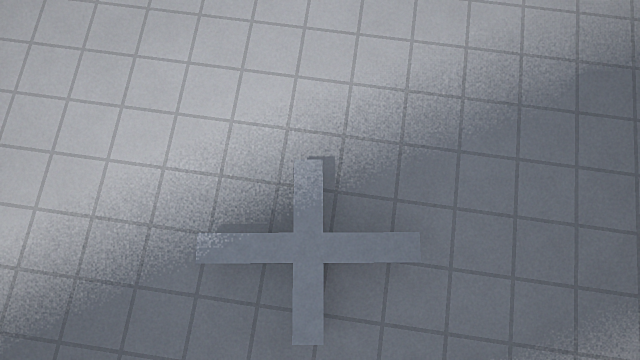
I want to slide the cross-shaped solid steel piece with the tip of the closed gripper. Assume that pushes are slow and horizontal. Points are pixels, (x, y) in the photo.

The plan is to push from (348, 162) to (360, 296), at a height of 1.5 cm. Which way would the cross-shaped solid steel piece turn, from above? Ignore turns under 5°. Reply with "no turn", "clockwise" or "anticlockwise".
clockwise
